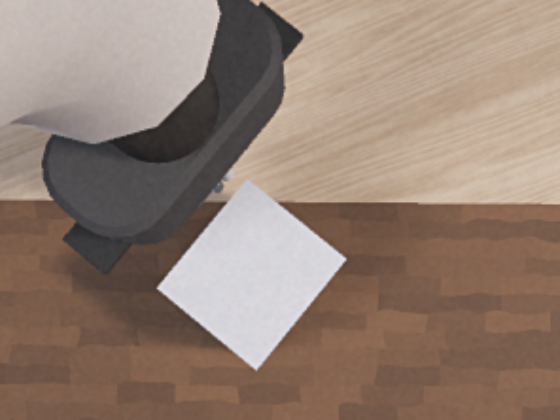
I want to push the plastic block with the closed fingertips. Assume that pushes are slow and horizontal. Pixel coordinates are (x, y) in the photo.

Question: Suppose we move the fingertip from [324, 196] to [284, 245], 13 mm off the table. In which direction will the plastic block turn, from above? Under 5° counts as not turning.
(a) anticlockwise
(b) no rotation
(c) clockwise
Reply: b
